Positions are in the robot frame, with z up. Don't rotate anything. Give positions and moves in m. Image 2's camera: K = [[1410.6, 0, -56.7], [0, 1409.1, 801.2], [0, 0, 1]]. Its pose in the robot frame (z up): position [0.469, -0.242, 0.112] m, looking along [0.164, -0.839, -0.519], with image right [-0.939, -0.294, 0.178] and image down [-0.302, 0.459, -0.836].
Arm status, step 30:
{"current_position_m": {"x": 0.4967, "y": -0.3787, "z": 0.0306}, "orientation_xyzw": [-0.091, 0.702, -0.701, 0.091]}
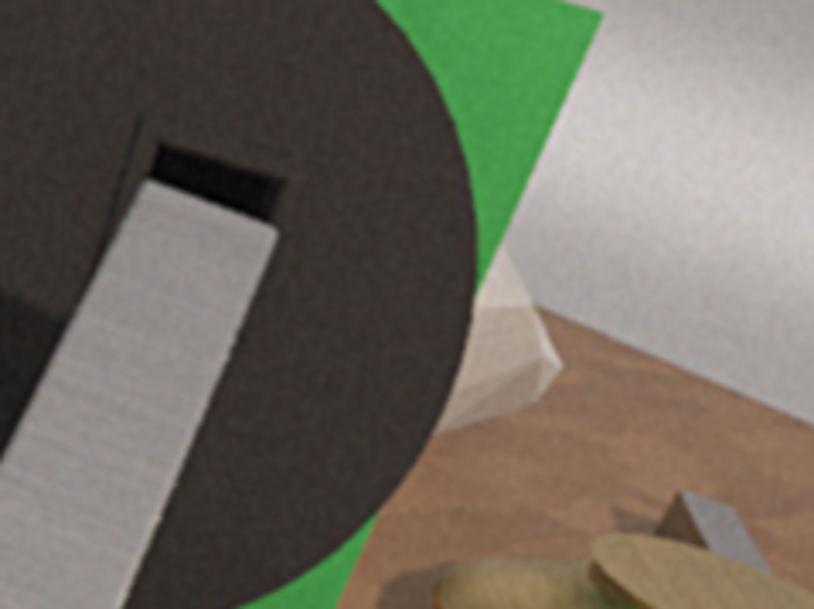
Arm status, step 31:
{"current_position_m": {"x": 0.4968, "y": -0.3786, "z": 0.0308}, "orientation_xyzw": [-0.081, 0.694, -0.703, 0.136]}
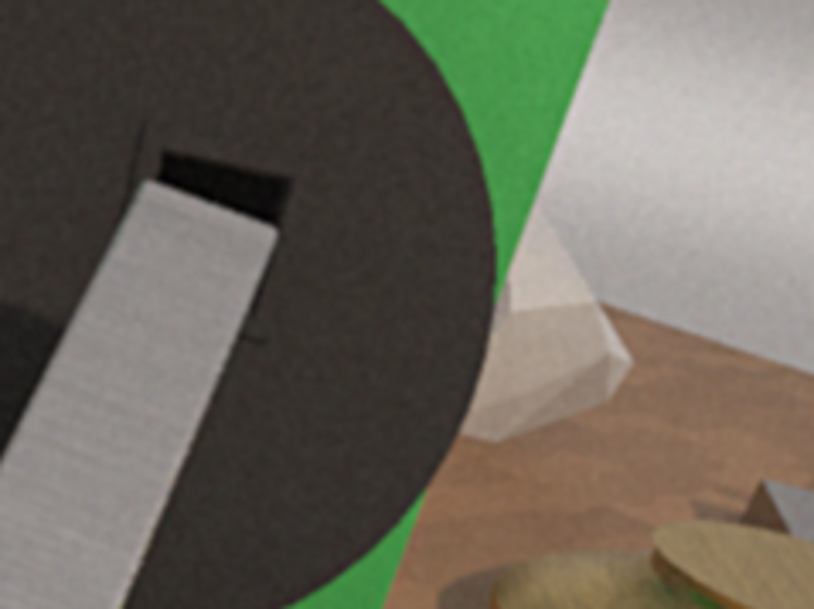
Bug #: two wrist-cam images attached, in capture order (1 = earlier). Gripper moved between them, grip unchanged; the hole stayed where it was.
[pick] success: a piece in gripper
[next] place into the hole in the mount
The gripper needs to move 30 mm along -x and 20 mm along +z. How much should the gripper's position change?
{"x": -0.0300, "y": 0.0000, "z": 0.0200}
